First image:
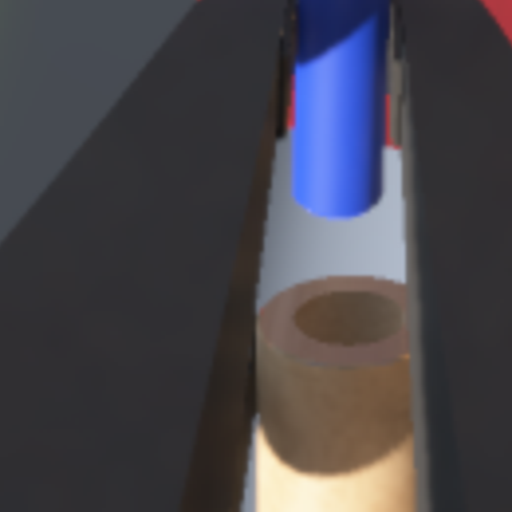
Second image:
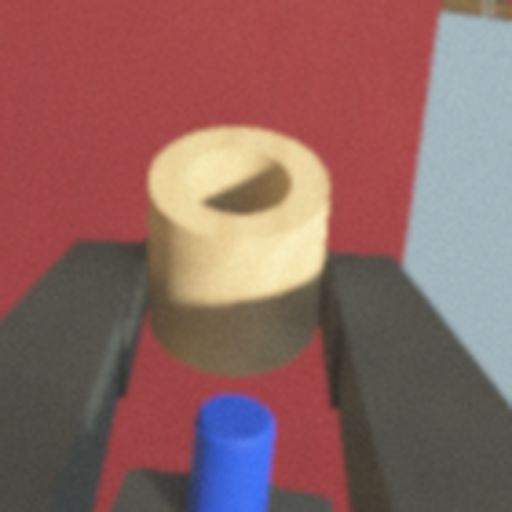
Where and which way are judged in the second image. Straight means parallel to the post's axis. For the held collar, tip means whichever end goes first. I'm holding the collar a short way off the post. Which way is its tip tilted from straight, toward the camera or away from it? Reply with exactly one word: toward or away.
away
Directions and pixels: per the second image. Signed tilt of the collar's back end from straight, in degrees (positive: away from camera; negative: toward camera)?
-9°
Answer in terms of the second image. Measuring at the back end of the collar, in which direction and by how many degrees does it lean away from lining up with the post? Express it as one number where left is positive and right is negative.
+3°
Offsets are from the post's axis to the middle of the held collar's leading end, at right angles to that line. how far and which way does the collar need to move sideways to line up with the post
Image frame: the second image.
1.6 mm right
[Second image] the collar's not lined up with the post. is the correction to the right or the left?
to the right
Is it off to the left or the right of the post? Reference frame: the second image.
left
